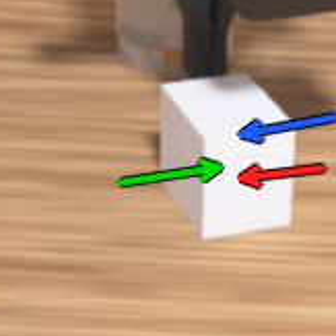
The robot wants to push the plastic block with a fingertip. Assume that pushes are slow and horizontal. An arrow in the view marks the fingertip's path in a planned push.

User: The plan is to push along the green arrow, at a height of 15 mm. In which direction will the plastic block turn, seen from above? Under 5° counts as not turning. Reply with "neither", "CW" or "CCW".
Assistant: neither
